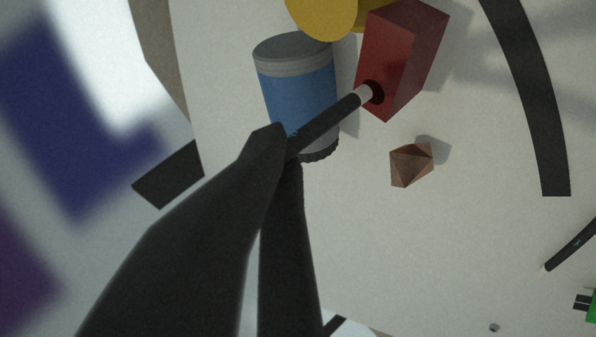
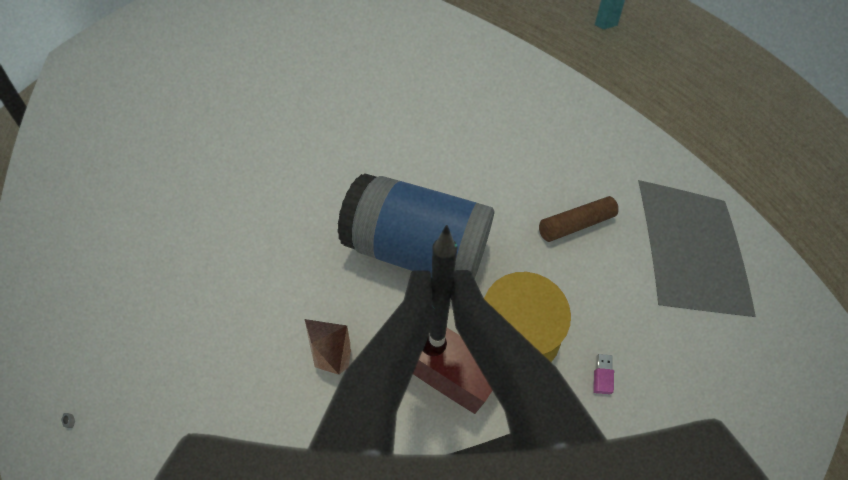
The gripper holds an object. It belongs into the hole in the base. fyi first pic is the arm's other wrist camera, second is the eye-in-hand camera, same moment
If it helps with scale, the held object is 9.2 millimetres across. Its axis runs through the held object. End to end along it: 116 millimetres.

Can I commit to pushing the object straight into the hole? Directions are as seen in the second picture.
Yes. It's lined up and straight, so push it straight in.
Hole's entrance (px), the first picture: [372, 92]
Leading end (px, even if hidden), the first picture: [366, 91]
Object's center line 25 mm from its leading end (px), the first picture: [338, 111]
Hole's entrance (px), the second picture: [433, 343]
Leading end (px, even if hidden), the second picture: [437, 339]
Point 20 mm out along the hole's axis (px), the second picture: [434, 332]
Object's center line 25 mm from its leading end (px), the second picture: [438, 324]
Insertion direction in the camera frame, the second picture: [0.00, 0.56, 0.83]
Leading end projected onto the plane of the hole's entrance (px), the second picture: [437, 341]
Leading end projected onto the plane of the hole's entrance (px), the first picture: [370, 88]
